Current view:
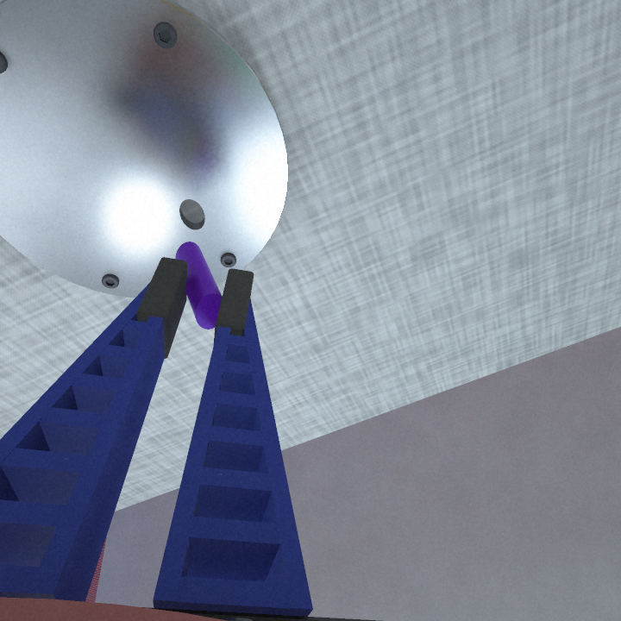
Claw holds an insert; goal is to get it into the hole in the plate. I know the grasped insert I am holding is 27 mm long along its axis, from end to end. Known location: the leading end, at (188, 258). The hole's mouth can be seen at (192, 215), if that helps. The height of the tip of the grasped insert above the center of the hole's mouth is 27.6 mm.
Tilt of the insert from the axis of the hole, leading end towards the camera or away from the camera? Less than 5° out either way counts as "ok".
ok
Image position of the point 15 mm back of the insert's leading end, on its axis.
(200, 286)
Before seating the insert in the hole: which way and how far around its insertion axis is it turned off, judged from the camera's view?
clockwise 18°
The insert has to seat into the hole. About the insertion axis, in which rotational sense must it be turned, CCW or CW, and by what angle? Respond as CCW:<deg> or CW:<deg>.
CCW:18
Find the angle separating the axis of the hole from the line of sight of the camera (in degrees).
29
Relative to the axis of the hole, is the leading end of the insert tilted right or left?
Left
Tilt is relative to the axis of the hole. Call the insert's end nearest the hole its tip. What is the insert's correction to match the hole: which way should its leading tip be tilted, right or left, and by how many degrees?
Right, 14 degrees
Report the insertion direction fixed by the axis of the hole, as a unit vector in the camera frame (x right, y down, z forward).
[-0.16, -0.65, 0.74]
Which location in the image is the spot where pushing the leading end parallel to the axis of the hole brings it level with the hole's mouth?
(192, 215)
